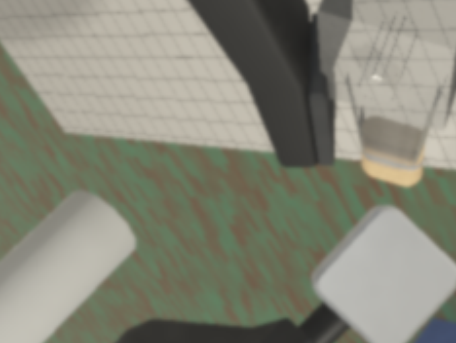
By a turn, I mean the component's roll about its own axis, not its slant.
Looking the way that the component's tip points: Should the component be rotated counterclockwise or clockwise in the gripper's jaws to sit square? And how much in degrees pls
17° counterclockwise

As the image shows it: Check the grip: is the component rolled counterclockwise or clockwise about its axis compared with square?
clockwise

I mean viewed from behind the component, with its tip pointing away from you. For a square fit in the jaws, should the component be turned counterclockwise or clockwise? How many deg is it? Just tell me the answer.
17° counterclockwise

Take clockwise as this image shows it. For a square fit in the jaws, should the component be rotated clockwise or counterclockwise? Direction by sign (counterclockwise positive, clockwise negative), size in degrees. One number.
+17
